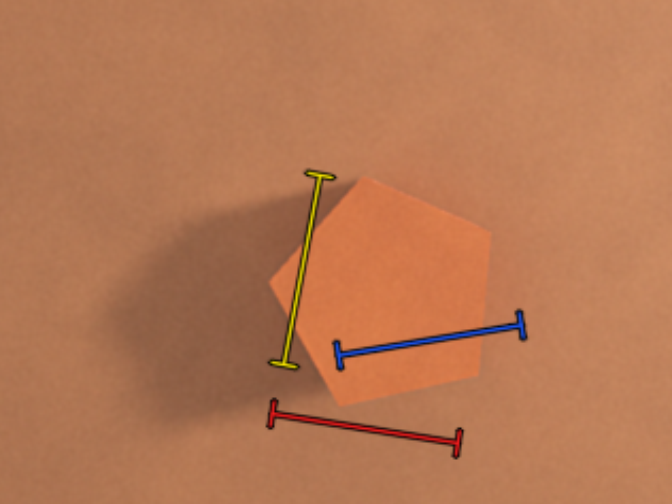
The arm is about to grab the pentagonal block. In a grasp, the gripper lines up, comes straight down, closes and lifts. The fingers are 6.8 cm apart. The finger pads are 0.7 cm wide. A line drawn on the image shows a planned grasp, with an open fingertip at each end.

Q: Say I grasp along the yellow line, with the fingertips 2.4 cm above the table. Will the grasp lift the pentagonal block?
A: No
